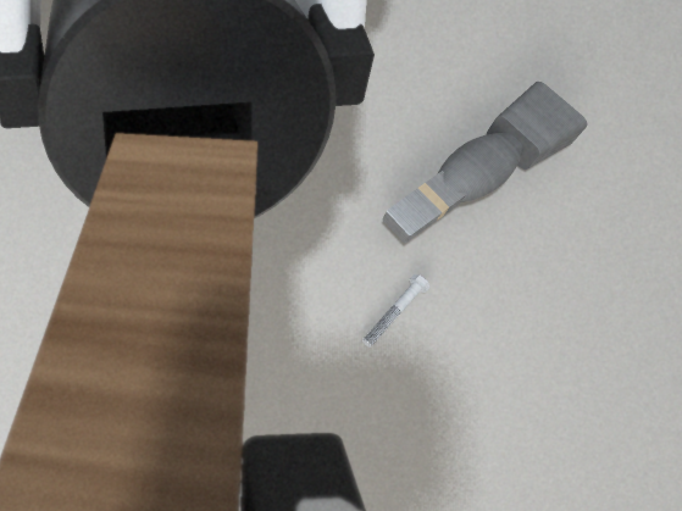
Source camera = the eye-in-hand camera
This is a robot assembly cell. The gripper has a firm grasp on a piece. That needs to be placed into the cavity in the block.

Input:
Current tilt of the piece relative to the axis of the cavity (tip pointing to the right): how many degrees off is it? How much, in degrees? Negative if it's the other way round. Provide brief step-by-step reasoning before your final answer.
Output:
Tip at (186, 159)
50 mm back along its center line: (137, 409)
If it were straight, that would be at (235, 407)
The difference has a component of 97.4 px to the left
At about 9.58 px/mm, that's 97.4 / 9.58 = 10.2 mm
Its back end leans asin(10.2 / 50) = 12° that way, so its tip points to the right
=> 12
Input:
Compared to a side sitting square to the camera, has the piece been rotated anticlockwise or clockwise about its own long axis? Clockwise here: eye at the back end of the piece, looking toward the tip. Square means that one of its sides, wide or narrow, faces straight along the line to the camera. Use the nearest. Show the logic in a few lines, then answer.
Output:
Across its tip, its midline runs from (122, 155) to (252, 163)
Square to the camera, that would run from (122, 146) to (250, 172)
So it's rolled about 10° anticlockwise
=> Anticlockwise
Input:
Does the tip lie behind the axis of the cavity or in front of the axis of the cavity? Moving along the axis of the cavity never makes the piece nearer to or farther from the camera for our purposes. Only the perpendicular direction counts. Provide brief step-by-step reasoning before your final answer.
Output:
Tip at (186, 159), cavity at (178, 140)
Gap along the axis ≈ 19.4 mm
Pushed straight in, it lands at (175, 104)
Its miss has a component of 36.2 px toward the viewer
Scale that way ≈ 4.82 px/mm
Offset = 36.2 / 4.82 = 7.5 mm
=> In front
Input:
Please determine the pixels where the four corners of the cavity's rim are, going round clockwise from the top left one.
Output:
(102, 111), (251, 101), (251, 167), (107, 177)
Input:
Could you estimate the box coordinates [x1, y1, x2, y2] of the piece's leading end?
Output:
[121, 135, 252, 183]
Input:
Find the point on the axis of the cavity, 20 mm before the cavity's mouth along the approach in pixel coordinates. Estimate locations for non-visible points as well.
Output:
(189, 201)
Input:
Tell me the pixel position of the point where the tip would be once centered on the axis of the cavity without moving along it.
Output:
(189, 199)
